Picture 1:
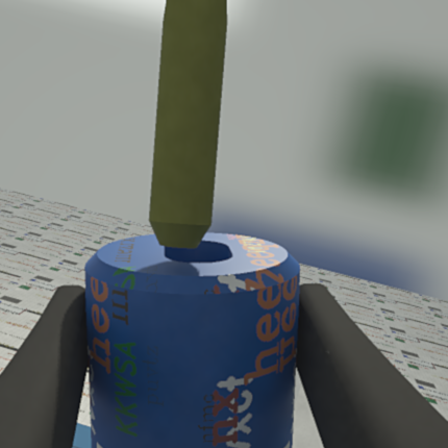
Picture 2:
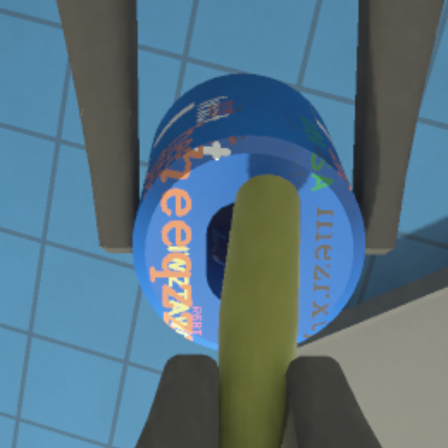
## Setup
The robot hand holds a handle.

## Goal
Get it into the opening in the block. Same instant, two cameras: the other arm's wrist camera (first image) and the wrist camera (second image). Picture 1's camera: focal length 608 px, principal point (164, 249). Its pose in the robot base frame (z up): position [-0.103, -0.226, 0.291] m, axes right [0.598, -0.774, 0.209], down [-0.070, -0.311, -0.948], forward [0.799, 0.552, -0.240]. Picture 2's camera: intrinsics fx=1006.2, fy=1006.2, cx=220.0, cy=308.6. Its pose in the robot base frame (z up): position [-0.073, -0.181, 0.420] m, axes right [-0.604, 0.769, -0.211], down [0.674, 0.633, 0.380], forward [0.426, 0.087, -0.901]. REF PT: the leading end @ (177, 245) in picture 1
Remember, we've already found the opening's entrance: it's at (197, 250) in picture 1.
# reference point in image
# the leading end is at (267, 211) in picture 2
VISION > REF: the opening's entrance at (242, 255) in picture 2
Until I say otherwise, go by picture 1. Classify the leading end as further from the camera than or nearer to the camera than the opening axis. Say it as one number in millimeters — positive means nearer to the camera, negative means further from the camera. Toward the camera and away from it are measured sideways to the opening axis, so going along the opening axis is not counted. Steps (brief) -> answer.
Picture 1: leading end at (177, 245), opening at (197, 250)
Picture 2: leading end at (267, 211), opening at (242, 255)
Let g be the gap along the axis, d the offset away from picture 1's camera, and s the offset to the right in picture 1
s ≈ -3.5 mm
In picture 1 it looks 0.9 mm out along the axis: 0.97 g + 0.23 d = 0.9
In picture 2 it looks -6.7 mm out along the axis: 0.36 g + 0.93 d - 0.11 s = -6.7
Solving: g = 3.0 mm, d = -8.8 mm
Answer: +8.8
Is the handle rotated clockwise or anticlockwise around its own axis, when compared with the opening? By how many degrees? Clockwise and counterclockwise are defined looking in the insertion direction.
Clockwise, 1°
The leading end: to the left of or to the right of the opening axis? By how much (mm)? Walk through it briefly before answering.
Leading end at (177, 245), opening at (197, 250)
Gap along the axis ≈ 2.9 mm
Pushed straight in, it lands at (177, 262)
Its miss has a component of 19.5 px to the left
Scale that way ≈ 5.62 px/mm
Offset = 19.5 / 5.62 = 3.5 mm
Answer: Left, 3.5 mm
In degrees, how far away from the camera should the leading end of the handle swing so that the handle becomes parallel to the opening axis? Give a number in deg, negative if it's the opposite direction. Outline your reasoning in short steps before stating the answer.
If it were straight, the handle would be seen about 77° from end-on
It's seen about 86° from end-on
Its tail end leans 86 - 77 = 9° further from the camera, so its leading end points nearer to the camera
Answer: +9
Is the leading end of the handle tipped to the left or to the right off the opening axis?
Left
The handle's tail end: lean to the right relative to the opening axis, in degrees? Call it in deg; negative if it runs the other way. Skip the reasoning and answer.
+4
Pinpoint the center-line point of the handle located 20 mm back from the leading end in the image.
(186, 126)
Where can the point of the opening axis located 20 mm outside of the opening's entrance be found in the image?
(198, 141)
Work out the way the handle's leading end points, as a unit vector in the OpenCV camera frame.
[-0.07, 0.99, 0.08]
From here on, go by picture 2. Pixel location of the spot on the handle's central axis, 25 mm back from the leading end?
(261, 293)
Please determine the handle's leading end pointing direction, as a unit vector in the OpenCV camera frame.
[0.08, -0.54, 0.84]
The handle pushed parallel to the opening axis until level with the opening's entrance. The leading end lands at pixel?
(267, 205)
